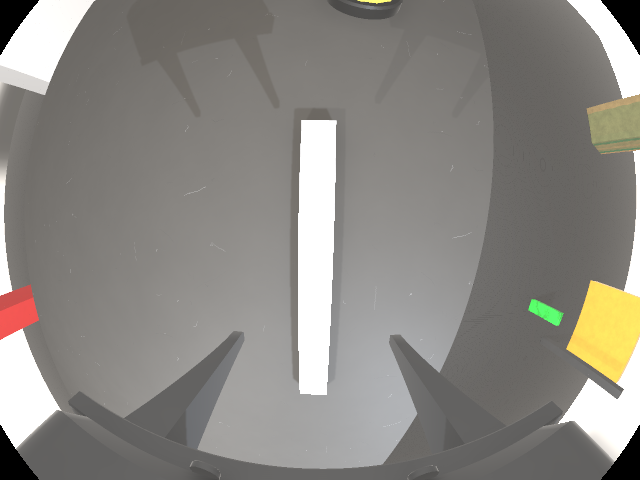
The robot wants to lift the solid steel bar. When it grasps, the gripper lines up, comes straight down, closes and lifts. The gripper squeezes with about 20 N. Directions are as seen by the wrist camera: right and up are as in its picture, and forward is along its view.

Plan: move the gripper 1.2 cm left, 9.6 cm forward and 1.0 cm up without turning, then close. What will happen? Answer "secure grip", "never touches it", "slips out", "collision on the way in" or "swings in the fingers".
never touches it

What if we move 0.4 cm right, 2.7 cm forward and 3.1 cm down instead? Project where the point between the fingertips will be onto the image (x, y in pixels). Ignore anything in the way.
(324, 369)

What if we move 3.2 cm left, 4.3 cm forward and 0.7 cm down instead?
(263, 317)

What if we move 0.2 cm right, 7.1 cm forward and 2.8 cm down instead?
(321, 334)

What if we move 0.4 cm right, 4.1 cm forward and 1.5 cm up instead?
(324, 283)
